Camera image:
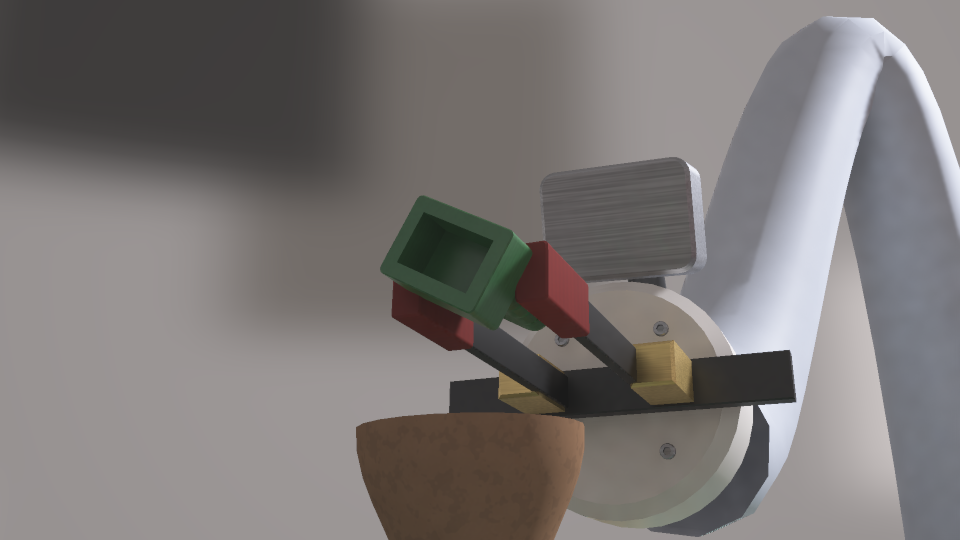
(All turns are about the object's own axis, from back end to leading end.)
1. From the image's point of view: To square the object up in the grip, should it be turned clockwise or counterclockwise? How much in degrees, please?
counterclockwise, 29°
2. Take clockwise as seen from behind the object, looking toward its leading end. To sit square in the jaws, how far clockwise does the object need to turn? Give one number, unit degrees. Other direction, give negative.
29
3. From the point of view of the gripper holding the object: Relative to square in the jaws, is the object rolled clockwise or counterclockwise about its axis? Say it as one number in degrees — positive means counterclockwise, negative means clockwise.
29
